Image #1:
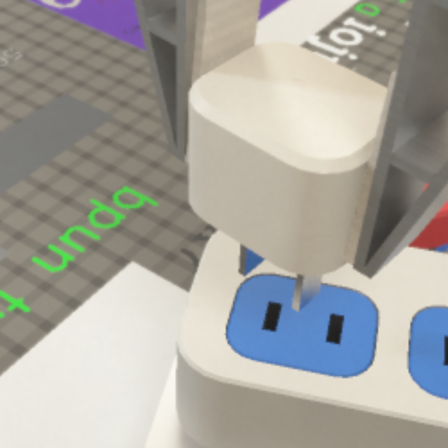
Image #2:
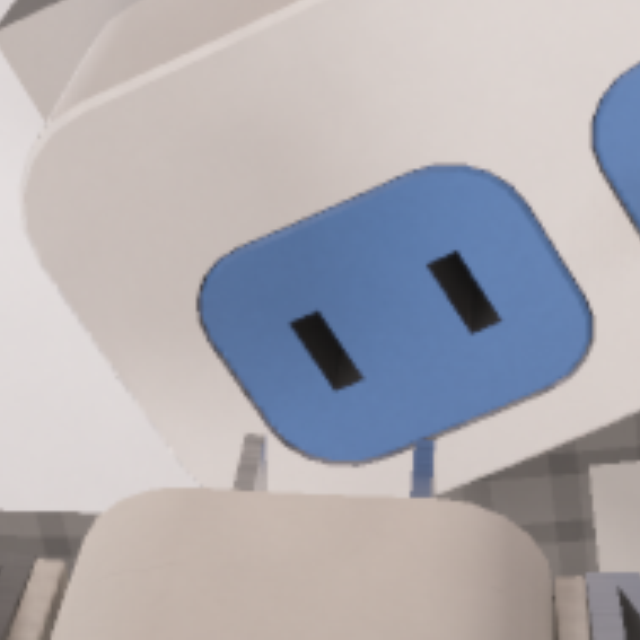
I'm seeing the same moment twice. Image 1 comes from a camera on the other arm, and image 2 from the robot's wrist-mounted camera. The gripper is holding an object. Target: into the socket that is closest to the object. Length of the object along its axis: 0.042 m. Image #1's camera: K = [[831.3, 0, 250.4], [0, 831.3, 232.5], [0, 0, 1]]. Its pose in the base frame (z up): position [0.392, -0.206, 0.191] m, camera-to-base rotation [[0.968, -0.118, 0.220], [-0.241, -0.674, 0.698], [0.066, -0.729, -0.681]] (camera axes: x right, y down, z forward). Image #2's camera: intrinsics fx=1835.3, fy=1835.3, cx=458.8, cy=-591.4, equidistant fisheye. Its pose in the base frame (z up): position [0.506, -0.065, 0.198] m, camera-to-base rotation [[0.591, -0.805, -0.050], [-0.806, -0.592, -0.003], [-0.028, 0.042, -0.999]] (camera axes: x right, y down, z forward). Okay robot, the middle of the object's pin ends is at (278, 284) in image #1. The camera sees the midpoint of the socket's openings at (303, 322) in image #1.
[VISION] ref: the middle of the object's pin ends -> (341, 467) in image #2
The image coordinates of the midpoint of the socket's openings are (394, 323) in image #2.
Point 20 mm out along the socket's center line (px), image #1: (315, 250)
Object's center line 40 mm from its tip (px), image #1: (298, 106)
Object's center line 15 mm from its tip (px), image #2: (323, 589)
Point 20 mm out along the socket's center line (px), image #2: (378, 460)
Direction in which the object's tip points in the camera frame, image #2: [0.03, -0.06, 1.00]
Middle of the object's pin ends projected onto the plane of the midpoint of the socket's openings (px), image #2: (354, 379)
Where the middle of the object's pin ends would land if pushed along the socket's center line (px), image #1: (272, 329)
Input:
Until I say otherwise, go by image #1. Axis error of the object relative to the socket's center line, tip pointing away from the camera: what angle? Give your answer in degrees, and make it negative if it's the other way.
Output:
+1
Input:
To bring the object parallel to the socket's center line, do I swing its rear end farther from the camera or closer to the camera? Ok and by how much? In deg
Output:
Farther, 1°
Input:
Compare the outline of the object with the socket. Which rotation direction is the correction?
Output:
Counterclockwise
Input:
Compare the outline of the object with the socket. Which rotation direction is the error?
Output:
Clockwise
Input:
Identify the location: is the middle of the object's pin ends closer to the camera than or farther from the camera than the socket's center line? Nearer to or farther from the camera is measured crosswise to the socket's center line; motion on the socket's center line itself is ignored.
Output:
Closer
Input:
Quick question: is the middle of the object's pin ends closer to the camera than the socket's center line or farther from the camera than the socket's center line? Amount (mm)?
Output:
Closer, 3.1 mm
